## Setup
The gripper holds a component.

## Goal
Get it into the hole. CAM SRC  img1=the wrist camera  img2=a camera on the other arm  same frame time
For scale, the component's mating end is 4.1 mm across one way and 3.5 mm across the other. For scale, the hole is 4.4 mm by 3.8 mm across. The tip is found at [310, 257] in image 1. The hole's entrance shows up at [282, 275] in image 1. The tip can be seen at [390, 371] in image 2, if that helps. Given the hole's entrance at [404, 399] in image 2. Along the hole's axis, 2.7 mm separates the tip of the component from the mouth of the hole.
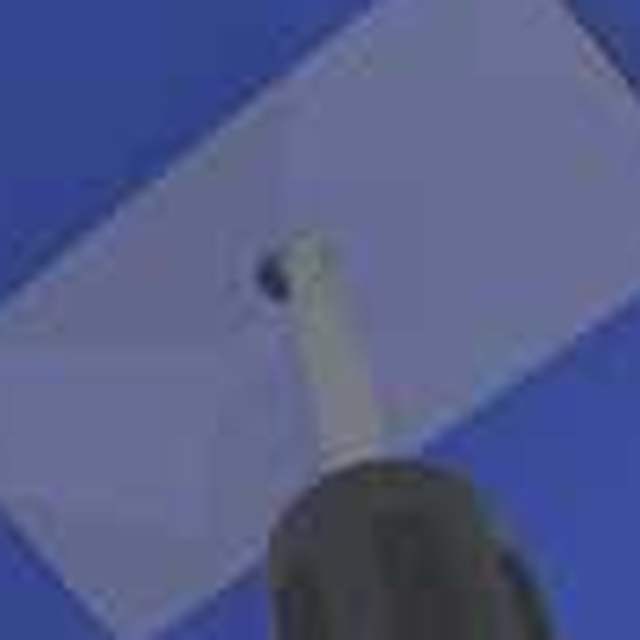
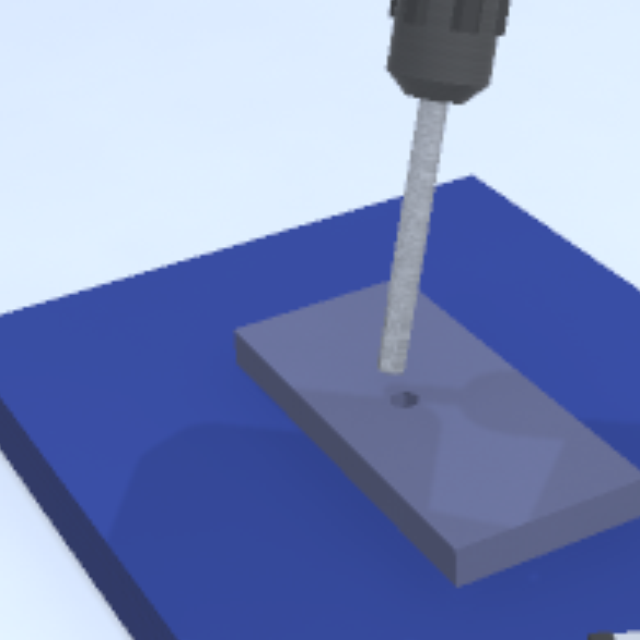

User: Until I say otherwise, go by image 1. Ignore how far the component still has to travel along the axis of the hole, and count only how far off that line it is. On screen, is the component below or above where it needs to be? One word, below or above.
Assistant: above
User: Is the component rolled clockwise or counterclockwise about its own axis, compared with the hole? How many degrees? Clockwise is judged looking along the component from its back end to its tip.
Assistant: Hard to tell from this view: somewhere between 11 degrees clockwise and 19 degrees counterclockwise. A closer look or another angle would help.
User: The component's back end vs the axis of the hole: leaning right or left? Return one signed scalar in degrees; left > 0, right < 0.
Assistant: -19
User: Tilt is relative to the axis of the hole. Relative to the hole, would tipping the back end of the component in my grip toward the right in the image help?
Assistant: No
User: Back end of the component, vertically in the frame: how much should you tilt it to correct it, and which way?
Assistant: 8°, up
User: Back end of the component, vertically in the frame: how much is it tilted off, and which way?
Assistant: 8°, down
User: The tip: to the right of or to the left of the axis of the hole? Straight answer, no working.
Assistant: Right
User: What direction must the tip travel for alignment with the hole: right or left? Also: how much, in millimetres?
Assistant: 3 mm left
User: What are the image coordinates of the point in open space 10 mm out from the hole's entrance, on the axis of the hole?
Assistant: [246, 316]
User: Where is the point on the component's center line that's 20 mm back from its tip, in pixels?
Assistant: [341, 384]
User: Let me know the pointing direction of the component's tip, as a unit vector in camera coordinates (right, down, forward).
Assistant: [-0.21, -0.48, 0.85]
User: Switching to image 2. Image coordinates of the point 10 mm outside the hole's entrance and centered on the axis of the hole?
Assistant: [401, 338]
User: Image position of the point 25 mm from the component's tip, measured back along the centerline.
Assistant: [418, 197]
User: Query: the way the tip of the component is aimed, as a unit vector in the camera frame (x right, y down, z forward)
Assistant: [-0.15, 0.98, 0.15]
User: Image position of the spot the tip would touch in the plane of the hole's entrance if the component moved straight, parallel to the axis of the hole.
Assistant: [390, 387]
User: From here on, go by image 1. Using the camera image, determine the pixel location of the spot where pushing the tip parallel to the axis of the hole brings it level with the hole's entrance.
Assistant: [318, 247]
